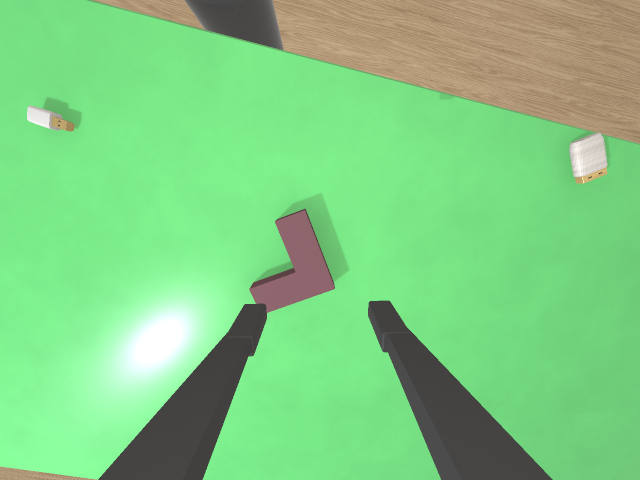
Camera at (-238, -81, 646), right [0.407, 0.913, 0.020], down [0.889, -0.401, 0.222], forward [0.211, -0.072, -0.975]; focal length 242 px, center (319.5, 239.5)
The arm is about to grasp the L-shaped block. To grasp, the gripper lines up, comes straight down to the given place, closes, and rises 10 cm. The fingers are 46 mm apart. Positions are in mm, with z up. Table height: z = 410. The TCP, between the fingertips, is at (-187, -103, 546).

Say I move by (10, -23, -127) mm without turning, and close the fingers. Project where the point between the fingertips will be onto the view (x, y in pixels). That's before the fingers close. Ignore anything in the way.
(298, 262)

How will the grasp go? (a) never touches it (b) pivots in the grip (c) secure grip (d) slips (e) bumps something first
e

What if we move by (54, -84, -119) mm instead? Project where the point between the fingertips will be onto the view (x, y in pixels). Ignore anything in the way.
(261, 327)

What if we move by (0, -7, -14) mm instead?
(305, 301)
